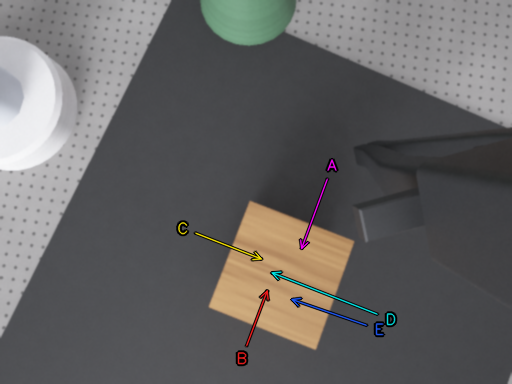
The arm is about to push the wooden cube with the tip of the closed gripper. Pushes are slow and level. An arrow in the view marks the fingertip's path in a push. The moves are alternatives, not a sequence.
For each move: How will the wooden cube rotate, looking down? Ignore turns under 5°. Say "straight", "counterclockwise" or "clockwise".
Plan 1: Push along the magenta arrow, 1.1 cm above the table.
clockwise
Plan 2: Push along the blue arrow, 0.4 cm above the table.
clockwise
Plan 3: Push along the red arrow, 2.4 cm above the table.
straight
